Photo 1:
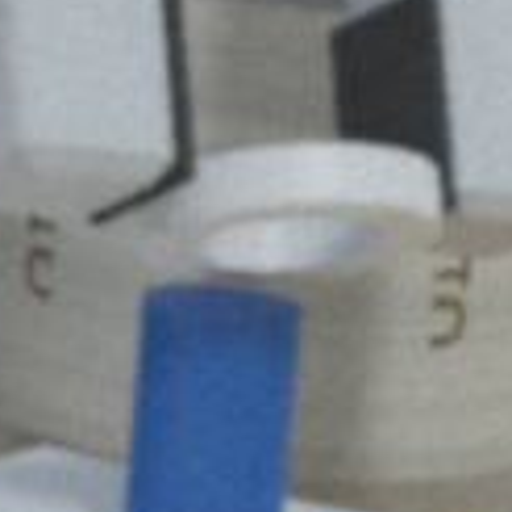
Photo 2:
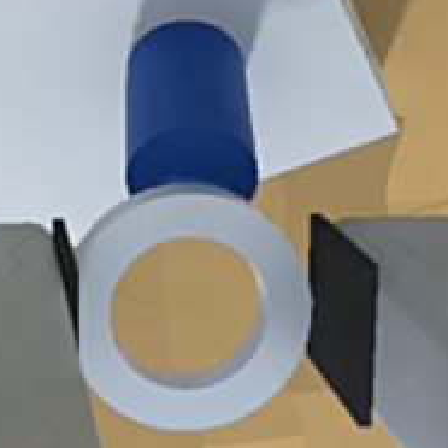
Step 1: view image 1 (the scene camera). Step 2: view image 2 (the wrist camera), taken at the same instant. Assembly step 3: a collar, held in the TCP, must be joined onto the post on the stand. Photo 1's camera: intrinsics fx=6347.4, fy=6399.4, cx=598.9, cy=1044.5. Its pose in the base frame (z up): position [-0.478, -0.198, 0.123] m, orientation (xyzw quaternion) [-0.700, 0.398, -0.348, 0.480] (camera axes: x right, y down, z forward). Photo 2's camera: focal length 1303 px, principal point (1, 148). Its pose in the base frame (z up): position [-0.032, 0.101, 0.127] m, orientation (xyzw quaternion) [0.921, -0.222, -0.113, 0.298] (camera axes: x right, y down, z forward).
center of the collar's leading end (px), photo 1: (292, 244)
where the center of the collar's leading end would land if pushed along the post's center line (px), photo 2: (179, 254)
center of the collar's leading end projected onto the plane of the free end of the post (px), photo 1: (284, 328)
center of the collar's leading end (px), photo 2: (181, 299)
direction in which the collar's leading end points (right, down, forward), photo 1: [0.09, 0.99, -0.12]
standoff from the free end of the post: 6 mm
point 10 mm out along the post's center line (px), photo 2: (196, 250)
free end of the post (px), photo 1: (222, 300)
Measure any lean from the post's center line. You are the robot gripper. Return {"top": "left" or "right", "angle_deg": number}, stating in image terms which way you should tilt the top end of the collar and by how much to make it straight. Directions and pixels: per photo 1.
{"top": "right", "angle_deg": 10}
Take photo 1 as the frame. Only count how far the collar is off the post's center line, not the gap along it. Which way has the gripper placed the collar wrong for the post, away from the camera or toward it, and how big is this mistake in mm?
Toward the camera, 8 mm.
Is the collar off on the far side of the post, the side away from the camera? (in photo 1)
No
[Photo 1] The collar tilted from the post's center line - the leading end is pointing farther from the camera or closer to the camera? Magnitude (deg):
25 degrees closer
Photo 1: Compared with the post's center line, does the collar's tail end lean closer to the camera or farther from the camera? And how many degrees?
25 degrees farther
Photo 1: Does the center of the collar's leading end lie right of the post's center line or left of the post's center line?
right
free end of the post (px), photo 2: (191, 179)
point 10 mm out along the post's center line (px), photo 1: (234, 169)
